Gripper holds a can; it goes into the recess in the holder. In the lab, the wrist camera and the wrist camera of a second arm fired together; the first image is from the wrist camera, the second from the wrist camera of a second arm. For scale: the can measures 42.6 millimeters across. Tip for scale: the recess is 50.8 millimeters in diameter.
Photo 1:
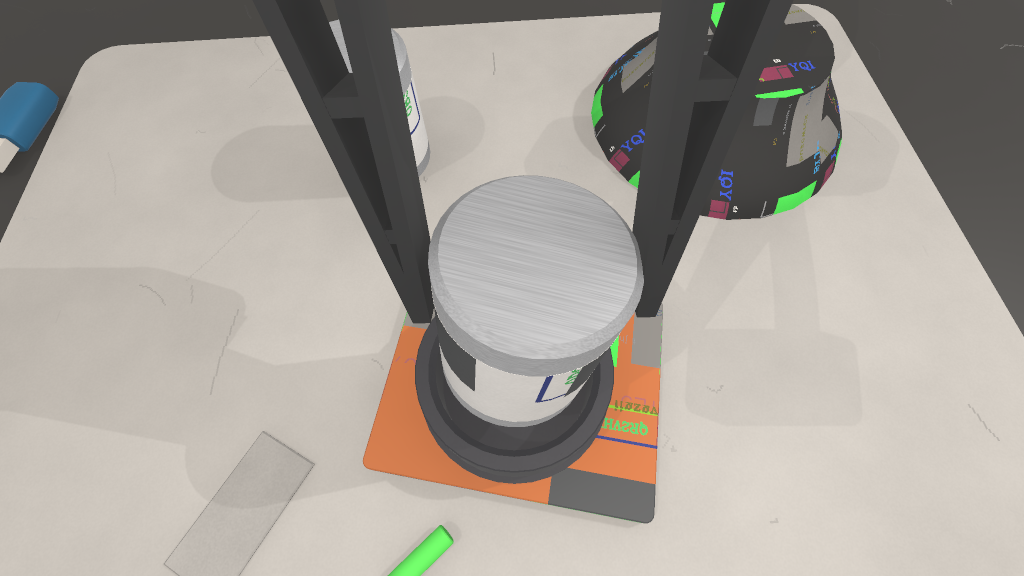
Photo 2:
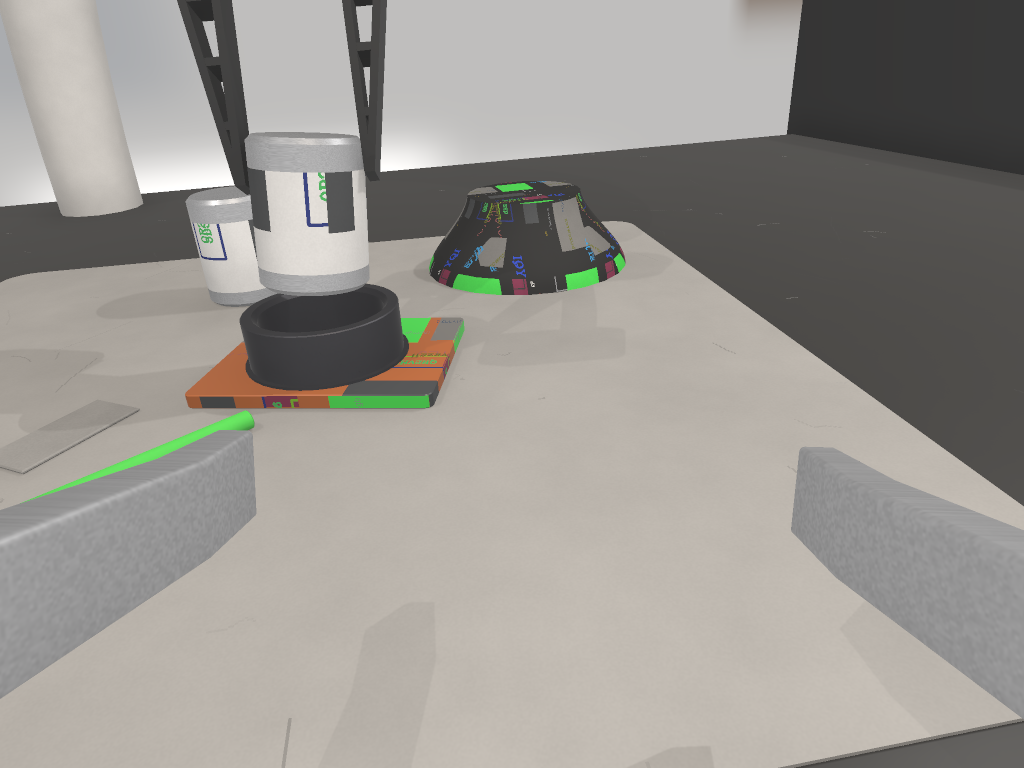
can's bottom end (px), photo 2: [316, 283]
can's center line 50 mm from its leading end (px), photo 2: [306, 153]
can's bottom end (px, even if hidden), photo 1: [514, 356]
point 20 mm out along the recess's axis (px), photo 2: [311, 259]
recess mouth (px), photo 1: [514, 365]
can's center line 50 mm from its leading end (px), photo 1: [534, 268]
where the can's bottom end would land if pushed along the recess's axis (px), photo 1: [514, 365]
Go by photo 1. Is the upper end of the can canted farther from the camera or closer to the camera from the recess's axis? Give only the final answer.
farther
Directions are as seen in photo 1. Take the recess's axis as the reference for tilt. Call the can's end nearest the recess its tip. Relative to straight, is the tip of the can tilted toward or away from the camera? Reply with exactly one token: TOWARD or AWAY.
TOWARD
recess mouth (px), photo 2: [320, 306]
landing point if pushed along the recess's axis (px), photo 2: [320, 306]
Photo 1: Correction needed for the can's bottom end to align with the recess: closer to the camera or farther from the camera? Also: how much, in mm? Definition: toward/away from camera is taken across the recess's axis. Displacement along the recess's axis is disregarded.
0.0 mm
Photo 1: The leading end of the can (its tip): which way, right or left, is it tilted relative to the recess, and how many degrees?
Left, 5°
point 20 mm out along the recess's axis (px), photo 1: [513, 345]
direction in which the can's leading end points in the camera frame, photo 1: [-0.08, 0.49, 0.87]
